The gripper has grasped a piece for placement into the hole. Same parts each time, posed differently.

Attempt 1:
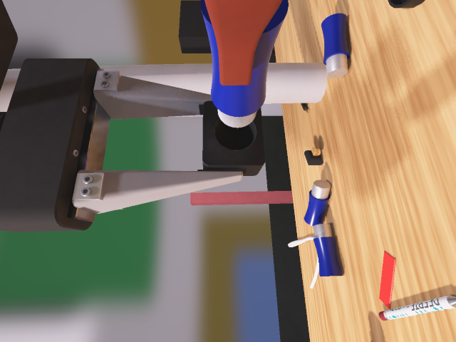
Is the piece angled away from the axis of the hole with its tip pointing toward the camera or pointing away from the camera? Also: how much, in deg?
away, 2 degrees
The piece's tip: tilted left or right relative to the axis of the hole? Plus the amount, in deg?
right, 4 degrees

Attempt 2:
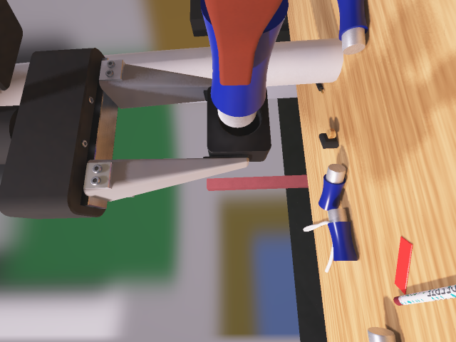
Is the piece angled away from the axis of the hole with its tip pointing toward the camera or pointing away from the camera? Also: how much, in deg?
toward, 2 degrees
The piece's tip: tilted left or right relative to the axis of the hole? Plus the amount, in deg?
0 degrees

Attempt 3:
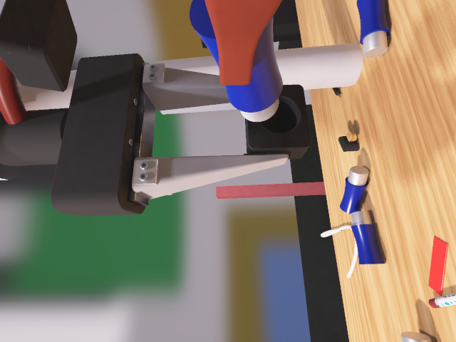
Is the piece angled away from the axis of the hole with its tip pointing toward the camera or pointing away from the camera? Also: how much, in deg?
away, 6 degrees
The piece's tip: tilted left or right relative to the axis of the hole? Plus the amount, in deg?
right, 13 degrees

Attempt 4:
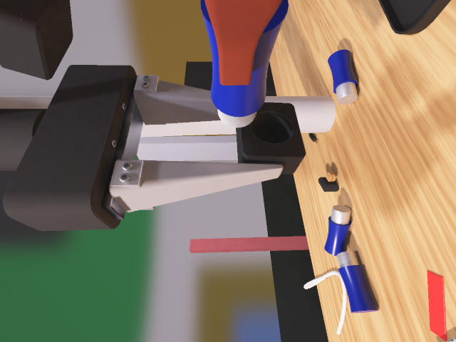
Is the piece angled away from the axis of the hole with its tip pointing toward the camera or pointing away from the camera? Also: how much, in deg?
away, 14 degrees
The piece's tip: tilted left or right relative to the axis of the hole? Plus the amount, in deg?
right, 1 degree

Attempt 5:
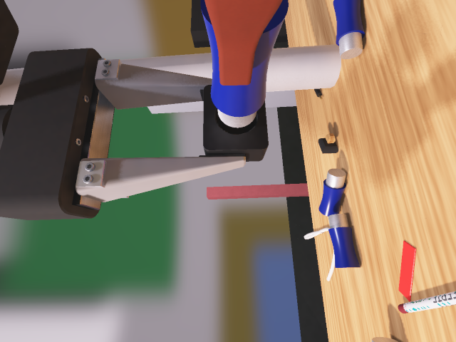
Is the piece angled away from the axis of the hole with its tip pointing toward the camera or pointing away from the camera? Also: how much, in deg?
0 degrees
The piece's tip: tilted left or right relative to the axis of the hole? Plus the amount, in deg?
0 degrees
